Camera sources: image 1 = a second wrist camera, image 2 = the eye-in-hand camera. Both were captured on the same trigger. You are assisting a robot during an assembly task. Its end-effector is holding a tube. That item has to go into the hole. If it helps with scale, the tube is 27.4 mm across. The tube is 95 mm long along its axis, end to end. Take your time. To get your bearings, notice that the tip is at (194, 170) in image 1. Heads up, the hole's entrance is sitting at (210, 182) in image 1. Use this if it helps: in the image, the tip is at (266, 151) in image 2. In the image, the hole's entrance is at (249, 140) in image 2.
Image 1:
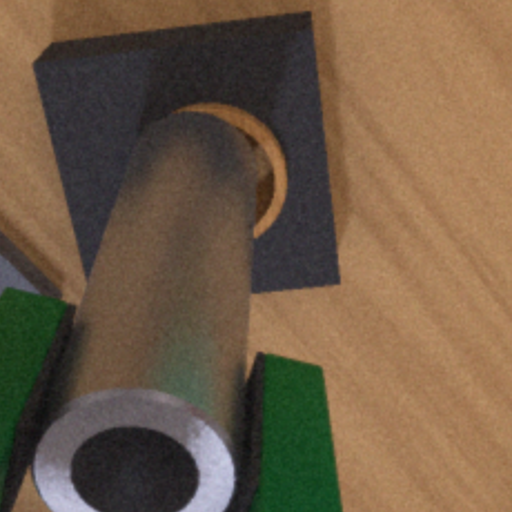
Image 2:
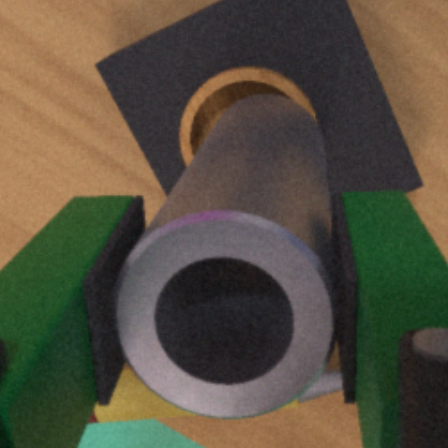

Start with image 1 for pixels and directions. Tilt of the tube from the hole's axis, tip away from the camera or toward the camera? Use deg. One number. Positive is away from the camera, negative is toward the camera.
-3
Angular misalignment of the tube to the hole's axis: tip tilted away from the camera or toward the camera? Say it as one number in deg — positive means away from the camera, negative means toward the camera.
-3
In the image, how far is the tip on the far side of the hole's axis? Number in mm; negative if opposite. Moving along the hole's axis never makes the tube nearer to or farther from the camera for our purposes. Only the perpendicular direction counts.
-3
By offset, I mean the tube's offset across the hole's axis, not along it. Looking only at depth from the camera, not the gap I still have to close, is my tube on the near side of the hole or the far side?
It's on the near side.
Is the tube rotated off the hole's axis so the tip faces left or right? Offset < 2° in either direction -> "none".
none
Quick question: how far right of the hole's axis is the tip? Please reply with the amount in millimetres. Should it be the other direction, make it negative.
-4
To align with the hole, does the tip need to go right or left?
Right
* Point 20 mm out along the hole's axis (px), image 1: (203, 220)
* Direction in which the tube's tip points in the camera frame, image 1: [-0.01, -0.50, 0.86]
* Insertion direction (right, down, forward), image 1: [0.00, -0.45, 0.89]
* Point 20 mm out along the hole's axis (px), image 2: (244, 163)
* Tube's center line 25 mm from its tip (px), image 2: (260, 177)
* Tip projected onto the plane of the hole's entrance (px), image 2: (267, 149)
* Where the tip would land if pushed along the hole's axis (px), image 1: (194, 167)
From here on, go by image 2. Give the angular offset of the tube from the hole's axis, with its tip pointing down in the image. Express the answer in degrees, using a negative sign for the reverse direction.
3
